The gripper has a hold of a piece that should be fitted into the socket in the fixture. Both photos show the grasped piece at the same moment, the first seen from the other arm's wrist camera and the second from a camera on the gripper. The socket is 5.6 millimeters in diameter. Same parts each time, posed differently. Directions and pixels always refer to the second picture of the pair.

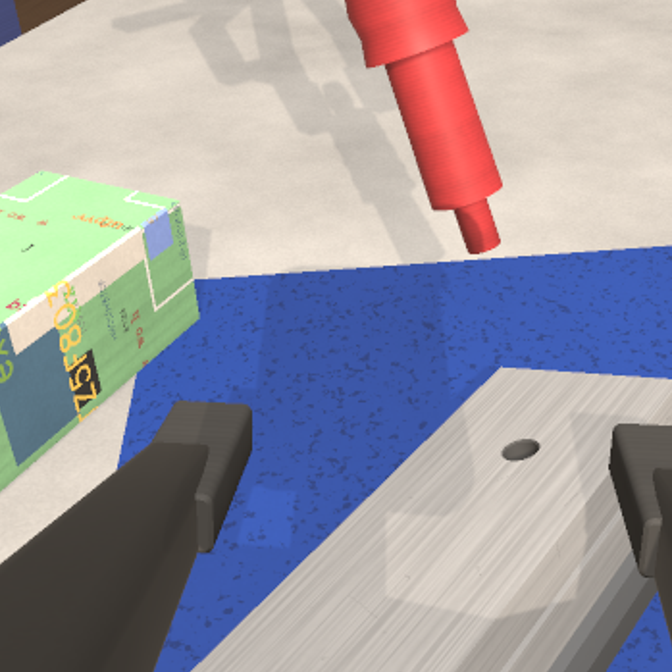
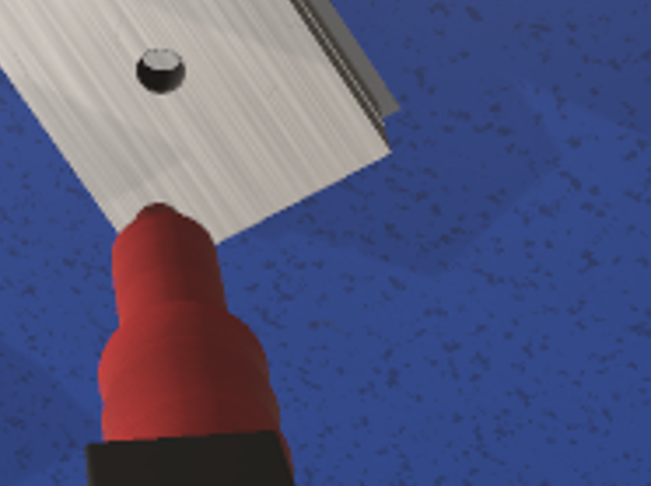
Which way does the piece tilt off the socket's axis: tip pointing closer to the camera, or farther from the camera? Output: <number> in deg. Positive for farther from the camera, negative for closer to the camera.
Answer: 2

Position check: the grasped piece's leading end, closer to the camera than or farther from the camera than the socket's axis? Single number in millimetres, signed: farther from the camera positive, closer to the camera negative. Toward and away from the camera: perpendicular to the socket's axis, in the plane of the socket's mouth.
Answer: 3.2

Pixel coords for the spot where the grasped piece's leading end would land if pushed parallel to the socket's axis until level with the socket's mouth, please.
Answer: (164, 94)

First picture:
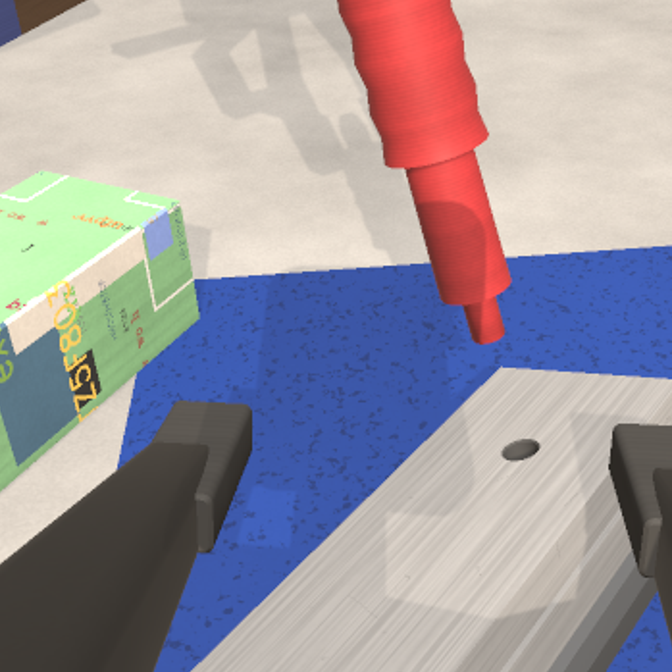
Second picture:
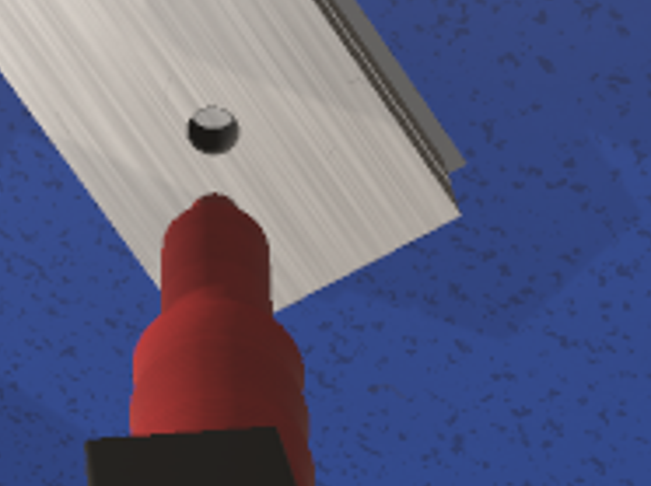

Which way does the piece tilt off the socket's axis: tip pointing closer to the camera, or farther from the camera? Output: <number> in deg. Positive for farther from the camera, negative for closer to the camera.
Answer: 0

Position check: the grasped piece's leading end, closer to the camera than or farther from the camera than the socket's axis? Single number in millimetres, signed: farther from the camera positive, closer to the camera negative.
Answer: 0.0

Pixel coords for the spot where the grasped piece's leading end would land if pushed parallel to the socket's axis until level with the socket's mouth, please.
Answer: (213, 131)
